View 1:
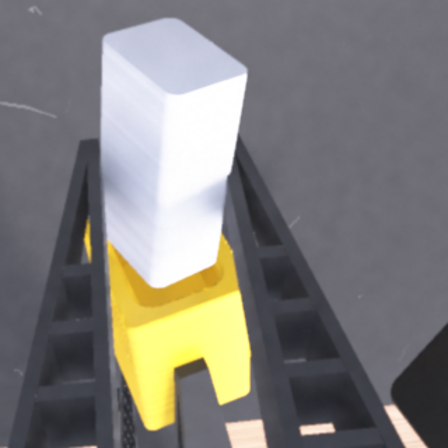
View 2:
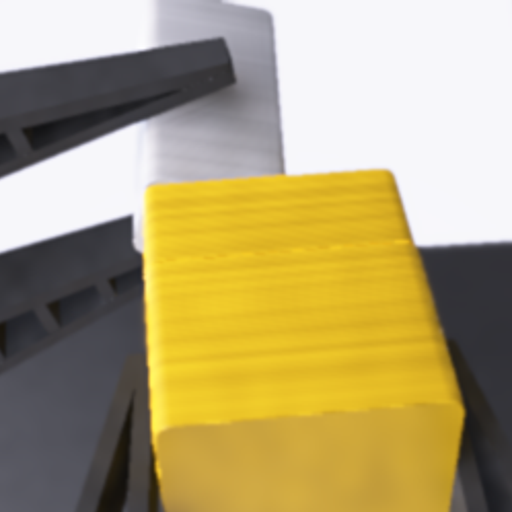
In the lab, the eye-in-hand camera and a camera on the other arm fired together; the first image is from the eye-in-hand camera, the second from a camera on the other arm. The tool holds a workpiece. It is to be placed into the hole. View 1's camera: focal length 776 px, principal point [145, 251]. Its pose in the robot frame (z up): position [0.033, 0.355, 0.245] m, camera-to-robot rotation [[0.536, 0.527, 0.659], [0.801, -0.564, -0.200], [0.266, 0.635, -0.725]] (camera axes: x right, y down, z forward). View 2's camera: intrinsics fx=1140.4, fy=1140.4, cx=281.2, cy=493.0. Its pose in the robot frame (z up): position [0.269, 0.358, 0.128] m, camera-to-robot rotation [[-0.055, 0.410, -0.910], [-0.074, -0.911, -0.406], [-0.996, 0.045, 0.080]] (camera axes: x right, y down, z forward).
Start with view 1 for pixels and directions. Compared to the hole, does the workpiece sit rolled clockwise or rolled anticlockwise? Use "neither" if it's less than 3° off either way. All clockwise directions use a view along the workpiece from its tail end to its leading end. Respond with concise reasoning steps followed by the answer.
Across its leading end, its midline runs from [123, 256] to [187, 228]
Matched to the hole, that would run from [119, 250] to [192, 234]
So it's rolled about 14° anticlockwise
Answer: Anticlockwise
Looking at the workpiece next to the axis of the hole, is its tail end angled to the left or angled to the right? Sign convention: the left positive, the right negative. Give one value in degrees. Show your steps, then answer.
Leading end at [156, 242]
30 mm back along its center line: [170, 90]
If it were straight, that would be at [139, 105]
The difference has a component of 33.1 px to the right
At about 6.99 px/mm, that's 33.1 / 6.99 = 4.7 mm
Its tail end leans asin(4.7 / 30) = 9° that way, so its leading end points to the left
Answer: -9
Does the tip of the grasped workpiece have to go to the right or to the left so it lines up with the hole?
Right
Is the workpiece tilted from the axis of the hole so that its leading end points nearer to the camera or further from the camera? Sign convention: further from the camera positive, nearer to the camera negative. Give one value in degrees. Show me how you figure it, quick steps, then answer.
Leading end at [156, 242]
30 mm back along its center line: [170, 90]
If it were straight, that would be at [139, 105]
The difference has a component of 13.5 px further from the camera
At about 4.46 px/mm, that's 13.5 / 4.46 = 3.0 mm
Its tail end leans asin(3.0 / 30) = 6° that way, so its leading end points nearer to the camera
Answer: -6
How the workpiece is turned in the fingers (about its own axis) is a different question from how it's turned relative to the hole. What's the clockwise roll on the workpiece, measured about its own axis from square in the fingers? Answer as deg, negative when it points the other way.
-30
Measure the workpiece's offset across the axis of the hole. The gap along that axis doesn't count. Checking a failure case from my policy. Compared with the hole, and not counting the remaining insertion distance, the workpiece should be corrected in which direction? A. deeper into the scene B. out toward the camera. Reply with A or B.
A
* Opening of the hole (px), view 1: [162, 252]
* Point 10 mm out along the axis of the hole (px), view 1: [158, 216]
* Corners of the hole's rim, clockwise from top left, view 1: [104, 228], [180, 202], [224, 278], [141, 307]
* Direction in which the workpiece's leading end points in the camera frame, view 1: [-0.06, 0.72, 0.69]
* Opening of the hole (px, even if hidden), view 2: [271, 259]
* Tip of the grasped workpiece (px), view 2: [210, 225]
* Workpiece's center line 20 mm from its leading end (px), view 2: [206, 116]
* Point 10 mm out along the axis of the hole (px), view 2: [263, 209]
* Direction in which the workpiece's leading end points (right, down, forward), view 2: [0.06, 0.87, -0.50]
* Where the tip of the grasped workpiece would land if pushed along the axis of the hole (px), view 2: [216, 282]
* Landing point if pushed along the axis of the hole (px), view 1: [161, 283]
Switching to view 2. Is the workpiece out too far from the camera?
Yes
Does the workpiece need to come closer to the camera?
Yes.
